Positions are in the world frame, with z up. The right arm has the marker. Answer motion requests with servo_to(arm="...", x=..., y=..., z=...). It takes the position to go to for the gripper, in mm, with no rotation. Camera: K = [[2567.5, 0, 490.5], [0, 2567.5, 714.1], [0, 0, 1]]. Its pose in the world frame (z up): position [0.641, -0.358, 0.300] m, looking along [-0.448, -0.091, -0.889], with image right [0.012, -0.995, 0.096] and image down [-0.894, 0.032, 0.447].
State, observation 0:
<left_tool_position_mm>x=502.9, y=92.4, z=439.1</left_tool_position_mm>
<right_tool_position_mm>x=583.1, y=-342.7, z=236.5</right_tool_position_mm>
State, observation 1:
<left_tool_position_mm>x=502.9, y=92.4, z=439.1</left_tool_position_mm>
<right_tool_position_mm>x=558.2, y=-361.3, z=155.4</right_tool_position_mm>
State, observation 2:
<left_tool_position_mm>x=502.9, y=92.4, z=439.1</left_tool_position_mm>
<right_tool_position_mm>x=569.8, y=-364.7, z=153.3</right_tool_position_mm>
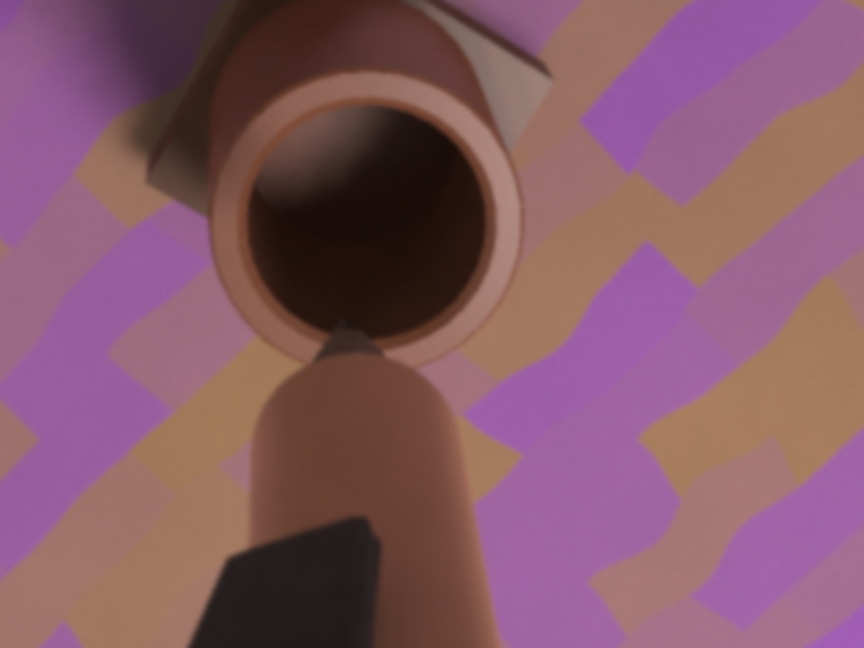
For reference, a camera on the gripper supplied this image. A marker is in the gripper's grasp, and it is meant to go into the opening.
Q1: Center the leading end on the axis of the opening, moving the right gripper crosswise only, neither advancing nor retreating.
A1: servo_to(arm="right", x=571.1, y=-368.1, z=153.3)
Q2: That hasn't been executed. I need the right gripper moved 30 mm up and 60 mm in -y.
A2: servo_to(arm="right", x=569.8, y=-424.7, z=183.3)
